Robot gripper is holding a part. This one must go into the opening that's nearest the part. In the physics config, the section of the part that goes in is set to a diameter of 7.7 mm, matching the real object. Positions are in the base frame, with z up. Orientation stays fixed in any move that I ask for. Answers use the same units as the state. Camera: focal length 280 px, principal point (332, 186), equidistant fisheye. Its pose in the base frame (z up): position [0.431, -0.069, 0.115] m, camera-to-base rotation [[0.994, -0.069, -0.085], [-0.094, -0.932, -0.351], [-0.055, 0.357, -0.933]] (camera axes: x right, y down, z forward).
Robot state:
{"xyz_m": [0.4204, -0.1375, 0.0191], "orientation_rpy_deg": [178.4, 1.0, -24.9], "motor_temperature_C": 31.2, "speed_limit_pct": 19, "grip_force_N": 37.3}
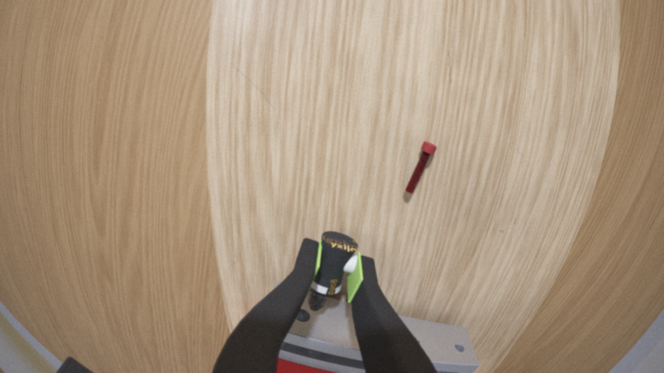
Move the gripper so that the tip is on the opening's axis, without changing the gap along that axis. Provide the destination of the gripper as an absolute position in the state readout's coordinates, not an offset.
[0.4171, -0.1360, 0.0182]

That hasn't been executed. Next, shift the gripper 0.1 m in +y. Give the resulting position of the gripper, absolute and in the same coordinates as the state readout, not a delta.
[0.4204, -0.0375, 0.0191]
